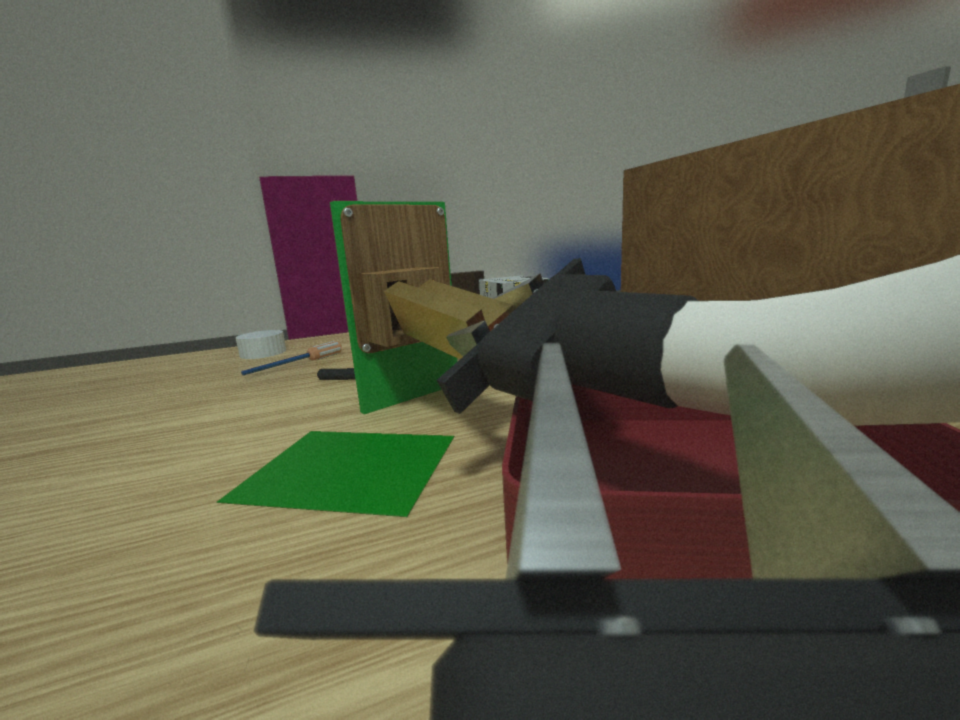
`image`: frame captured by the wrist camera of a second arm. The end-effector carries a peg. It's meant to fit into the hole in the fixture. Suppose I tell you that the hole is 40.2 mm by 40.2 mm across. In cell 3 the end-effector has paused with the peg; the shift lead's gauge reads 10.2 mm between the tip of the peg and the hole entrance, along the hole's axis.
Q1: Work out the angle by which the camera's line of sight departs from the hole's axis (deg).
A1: 32.3
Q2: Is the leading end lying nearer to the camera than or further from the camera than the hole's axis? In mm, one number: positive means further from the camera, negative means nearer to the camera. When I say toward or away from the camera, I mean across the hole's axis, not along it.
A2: -7.1
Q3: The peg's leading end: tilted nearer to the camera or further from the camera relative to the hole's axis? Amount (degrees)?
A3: 5.8° nearer
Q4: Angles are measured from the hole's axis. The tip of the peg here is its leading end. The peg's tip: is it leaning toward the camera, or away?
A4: toward
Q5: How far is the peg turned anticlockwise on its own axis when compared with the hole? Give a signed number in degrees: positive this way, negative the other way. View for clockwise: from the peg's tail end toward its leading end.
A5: 25.0
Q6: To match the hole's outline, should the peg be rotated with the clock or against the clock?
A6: with
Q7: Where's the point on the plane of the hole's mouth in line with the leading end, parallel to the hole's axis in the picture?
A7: (406, 298)
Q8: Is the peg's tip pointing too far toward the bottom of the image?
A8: No
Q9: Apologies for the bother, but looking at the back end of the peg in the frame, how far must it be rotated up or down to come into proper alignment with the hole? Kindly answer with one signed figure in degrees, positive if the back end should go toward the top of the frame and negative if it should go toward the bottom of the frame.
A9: +8.6°
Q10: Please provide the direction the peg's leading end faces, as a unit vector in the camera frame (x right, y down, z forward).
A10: [-0.70, -0.31, 0.65]
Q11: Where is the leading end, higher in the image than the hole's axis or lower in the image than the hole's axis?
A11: Higher
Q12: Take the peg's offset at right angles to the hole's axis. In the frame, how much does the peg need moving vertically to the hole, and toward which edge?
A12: 5.2 mm, toward the bottom edge
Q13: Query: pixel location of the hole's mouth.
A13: (413, 306)
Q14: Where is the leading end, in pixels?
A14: (413, 298)
